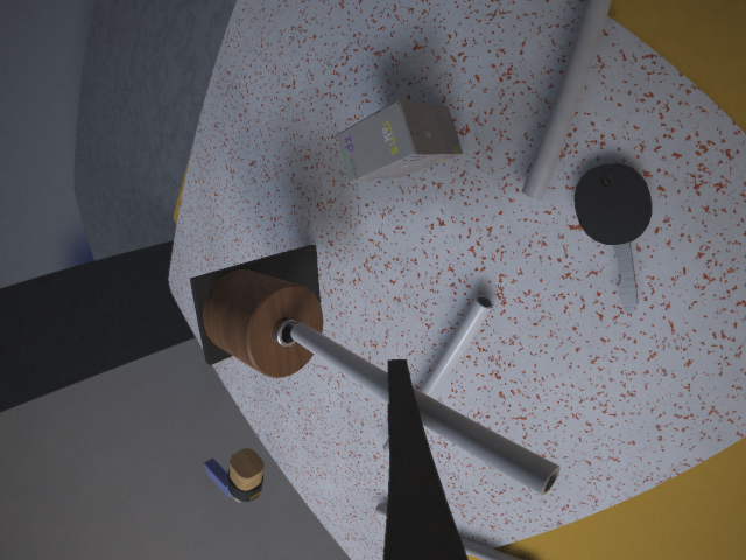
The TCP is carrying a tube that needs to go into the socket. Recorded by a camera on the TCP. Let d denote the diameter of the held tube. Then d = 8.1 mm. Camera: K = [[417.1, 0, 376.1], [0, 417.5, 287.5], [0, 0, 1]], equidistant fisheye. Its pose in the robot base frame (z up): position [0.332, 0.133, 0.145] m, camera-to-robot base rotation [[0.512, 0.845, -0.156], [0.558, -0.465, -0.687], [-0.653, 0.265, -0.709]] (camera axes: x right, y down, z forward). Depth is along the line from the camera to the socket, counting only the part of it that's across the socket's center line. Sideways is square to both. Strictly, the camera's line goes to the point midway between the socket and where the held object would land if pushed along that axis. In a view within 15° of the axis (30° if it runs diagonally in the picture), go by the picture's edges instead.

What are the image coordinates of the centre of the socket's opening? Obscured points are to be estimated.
[289, 333]
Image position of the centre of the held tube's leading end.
[299, 331]
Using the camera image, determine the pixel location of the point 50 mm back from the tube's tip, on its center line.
[378, 381]
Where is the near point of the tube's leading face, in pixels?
[292, 328]
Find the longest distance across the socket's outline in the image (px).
20 px
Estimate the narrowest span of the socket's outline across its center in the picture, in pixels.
15 px
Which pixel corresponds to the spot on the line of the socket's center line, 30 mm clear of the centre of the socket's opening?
[340, 355]
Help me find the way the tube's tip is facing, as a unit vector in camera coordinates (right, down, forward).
[-0.64, -0.24, 0.73]
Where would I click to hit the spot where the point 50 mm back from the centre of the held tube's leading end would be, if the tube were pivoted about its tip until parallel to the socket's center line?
[396, 370]
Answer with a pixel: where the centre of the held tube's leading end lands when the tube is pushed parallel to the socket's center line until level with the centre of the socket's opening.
[295, 330]
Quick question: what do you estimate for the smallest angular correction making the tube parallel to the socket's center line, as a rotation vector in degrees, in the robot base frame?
[-7, 6, 0]
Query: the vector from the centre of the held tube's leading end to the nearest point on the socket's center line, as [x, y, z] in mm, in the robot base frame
[0.2, -0.2, 3.4]
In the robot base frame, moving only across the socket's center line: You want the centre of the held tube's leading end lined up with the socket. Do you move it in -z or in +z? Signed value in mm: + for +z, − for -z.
3
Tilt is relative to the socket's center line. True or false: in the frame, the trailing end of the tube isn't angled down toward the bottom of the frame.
False
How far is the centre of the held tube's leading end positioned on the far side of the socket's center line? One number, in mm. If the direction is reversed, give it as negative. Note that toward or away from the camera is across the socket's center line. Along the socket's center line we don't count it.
3
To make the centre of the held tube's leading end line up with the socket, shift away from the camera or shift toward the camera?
toward
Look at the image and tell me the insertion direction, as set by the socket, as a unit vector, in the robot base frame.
[-0.65, -0.76, 0.00]
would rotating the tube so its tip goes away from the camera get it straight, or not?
no
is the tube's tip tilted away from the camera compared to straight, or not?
yes
